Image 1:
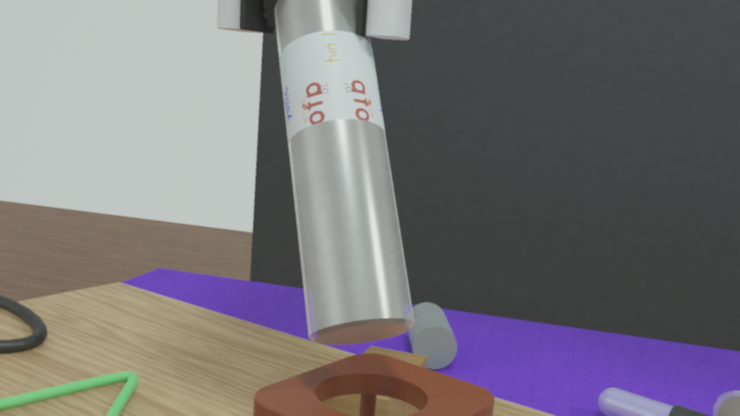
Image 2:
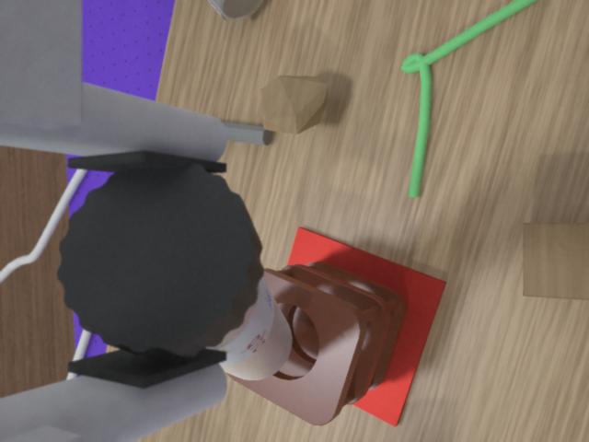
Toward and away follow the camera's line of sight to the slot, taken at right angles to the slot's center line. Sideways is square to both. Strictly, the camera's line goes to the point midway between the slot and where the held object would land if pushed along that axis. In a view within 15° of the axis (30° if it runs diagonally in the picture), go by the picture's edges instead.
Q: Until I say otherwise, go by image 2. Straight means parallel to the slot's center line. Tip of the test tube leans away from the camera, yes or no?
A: Yes

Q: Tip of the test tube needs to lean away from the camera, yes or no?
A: No

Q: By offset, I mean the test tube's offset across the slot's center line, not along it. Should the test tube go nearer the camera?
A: Yes

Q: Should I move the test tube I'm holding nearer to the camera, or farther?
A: I should move it nearer.

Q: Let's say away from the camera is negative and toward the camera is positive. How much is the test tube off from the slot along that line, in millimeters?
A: -1.7 mm

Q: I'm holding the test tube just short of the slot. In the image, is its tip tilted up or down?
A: Down

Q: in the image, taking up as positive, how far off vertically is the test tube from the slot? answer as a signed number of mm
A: +3.7 mm

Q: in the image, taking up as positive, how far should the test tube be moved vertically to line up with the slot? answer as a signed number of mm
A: -3.7 mm

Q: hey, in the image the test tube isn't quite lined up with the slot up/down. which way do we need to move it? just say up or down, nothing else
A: down
